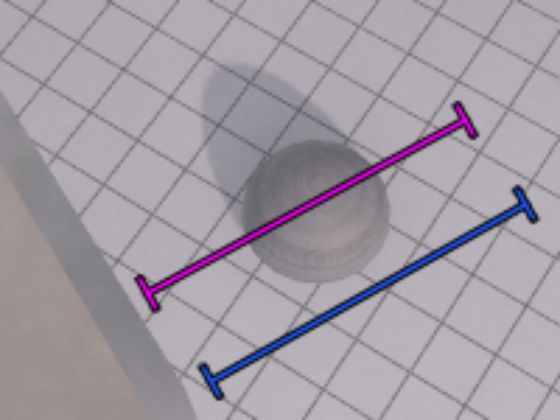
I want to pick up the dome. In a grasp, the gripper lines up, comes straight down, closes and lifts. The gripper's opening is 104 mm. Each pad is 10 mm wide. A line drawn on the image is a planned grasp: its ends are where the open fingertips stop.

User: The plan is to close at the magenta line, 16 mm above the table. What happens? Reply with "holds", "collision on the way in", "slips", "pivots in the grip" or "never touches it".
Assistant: slips
